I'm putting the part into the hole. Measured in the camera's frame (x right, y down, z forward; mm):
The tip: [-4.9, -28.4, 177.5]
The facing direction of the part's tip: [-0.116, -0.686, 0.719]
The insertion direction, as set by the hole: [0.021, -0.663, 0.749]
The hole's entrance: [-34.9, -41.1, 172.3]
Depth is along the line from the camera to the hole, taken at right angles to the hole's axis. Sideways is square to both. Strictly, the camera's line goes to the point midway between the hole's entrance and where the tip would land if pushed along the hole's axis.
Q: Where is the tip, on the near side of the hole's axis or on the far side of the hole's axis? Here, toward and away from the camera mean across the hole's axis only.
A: Far side

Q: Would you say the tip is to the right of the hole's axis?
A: Yes

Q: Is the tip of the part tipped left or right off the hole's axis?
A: Left
